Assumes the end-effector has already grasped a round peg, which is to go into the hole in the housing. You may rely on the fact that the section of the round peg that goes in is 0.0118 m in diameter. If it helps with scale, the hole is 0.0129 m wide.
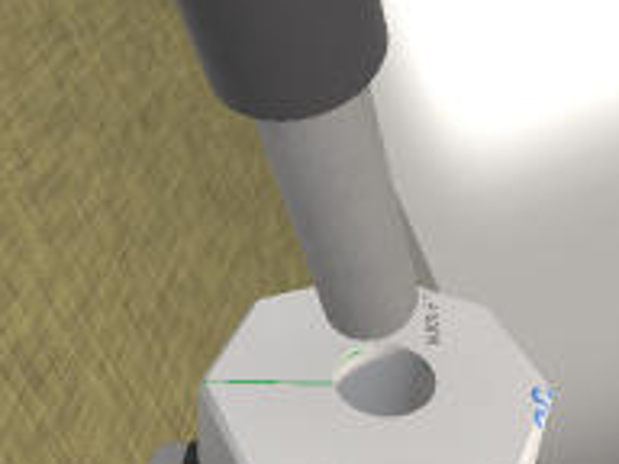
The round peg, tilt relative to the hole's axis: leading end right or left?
Right
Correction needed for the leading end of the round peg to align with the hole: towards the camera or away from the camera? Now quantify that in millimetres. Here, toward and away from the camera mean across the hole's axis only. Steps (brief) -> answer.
Leading end at (370, 298), hole at (384, 378)
Gap along the axis ≈ 9.1 mm
Pushed straight in, it lands at (364, 352)
Its miss has a component of 24.3 px away from the camera
Scale that way ≈ 5.59 px/mm
Offset = 24.3 / 5.59 = 4.3 mm
Answer: Towards, 4.3 mm
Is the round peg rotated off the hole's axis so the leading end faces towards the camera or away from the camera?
Away
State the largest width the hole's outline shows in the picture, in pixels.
104 px
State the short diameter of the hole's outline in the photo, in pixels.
73 px
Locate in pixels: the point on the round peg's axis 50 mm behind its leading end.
(281, 3)
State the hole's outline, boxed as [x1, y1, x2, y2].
[333, 343, 436, 416]
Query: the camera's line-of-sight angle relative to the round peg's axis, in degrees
33 degrees
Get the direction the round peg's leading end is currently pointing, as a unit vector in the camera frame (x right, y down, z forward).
[0.13, 0.51, 0.85]
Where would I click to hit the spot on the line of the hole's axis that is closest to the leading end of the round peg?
(391, 325)
